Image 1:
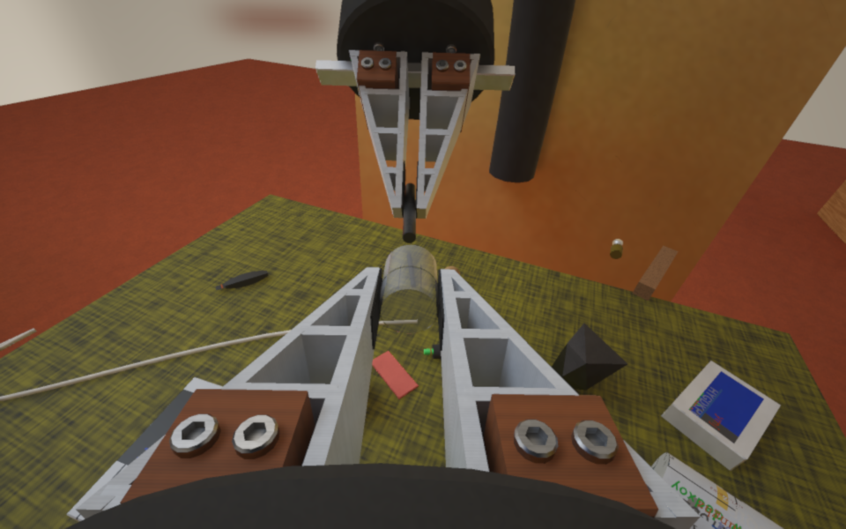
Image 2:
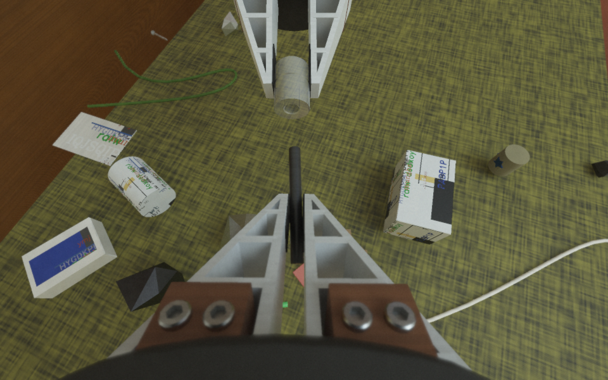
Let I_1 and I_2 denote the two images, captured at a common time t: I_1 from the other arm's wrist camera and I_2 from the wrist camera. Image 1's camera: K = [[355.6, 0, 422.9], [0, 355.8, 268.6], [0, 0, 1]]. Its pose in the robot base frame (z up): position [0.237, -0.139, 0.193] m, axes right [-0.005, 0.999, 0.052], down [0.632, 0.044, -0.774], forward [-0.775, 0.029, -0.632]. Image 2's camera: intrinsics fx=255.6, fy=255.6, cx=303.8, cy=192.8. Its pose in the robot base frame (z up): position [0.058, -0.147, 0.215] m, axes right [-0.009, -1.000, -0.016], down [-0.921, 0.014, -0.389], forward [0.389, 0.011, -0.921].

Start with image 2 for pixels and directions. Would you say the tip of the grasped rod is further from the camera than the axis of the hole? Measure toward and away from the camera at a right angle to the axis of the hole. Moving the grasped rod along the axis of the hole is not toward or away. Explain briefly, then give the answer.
Image 2: tip at [294, 148], hole at [291, 109]
Image 1: tip at [409, 237], hole at [411, 267]
Let g be the gap along the axis, d the offset away from image 2's camera, and s the offset to the right in image 2
s ≈ 1.3 mm
In image 2 it looks 17.1 mm out along the axis: 0.84 g + 0.55 d = 17.1
In image 1 it looks 11.5 mm out along the axis: 0.52 g - 0.85 d - 0.06 s = 11.5
Solving: g = 20.9 mm, d = -0.8 mm
So: No
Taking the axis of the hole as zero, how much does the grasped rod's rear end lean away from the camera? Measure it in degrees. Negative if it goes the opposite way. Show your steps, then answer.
If it were straight, the grasped rod would be seen about 65° from end-on
It's seen about 62° from end-on
Its rear end leans 65 - 62 = 3° nearer to the camera, so its tip points further from the camera
So: -3
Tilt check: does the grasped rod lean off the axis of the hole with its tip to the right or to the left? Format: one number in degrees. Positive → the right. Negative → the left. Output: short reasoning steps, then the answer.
Tip at [294, 148]
50 mm back along its center line: [297, 260]
If it were straight, that would be at [294, 261]
The difference has a component of 2.5 px to the right
At about 2.48 px/mm, that's 2.5 / 2.48 = 1.0 mm
Its rear end leans asin(1.0 / 50) = 1° that way, so its tip points to the left
So: -1
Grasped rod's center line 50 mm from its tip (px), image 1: [410, 188]
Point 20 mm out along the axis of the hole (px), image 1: [412, 240]
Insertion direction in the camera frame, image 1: [0.00, 0.52, -0.85]
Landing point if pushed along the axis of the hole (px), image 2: [294, 108]
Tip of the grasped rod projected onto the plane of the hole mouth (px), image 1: [407, 265]
